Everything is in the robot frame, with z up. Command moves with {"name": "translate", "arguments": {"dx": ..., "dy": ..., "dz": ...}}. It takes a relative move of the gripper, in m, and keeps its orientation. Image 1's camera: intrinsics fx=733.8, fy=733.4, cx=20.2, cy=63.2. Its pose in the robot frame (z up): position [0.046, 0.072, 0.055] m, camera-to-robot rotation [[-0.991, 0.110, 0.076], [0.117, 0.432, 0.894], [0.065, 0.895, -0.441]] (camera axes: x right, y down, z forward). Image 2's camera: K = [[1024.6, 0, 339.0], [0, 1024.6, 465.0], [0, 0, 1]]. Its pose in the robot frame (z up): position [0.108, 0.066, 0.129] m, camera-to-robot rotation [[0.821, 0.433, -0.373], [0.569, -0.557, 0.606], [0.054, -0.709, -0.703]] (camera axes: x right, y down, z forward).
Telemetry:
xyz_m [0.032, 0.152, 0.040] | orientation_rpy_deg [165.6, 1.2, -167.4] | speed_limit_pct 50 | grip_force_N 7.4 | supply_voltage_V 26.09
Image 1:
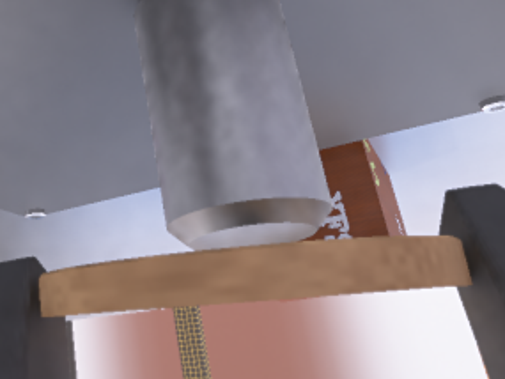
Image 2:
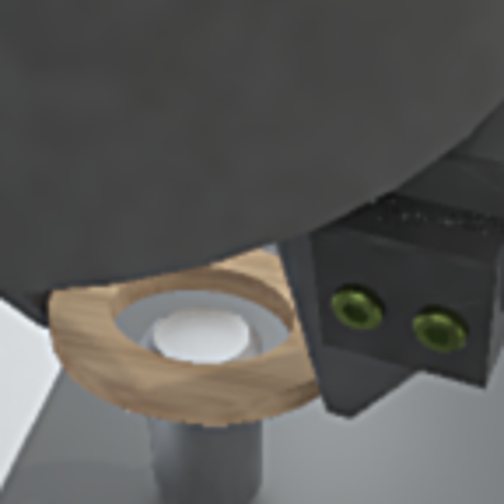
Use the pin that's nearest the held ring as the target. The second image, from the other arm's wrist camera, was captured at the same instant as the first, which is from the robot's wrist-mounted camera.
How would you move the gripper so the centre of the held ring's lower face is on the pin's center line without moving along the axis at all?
{"name": "translate", "arguments": {"dx": -0.003, "dy": 0.003, "dz": 0.000}}
